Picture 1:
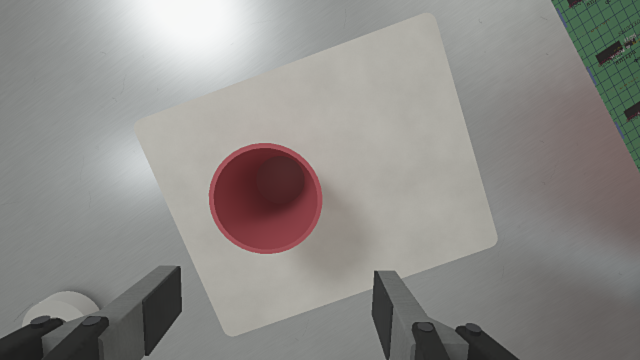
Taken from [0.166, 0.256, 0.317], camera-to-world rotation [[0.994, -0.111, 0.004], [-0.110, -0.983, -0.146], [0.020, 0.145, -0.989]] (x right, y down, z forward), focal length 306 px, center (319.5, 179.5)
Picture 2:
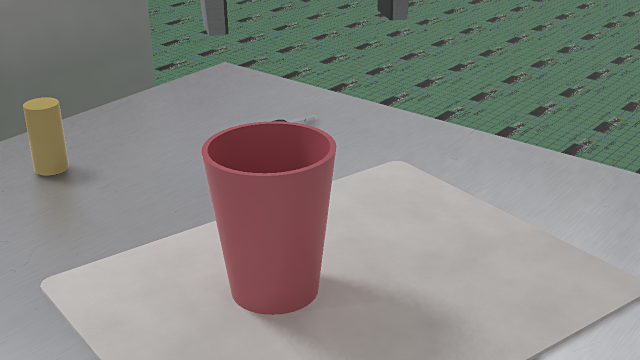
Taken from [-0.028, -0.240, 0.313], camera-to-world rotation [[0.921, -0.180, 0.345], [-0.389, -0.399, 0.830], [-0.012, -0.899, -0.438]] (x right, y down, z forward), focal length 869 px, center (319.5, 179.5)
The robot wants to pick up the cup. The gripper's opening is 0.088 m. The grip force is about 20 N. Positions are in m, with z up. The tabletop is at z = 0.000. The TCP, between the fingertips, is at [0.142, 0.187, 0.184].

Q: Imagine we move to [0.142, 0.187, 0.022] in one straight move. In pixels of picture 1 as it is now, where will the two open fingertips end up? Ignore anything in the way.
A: [252, 206] and [341, 209]

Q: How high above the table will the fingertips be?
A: 0.022 m

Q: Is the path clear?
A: No
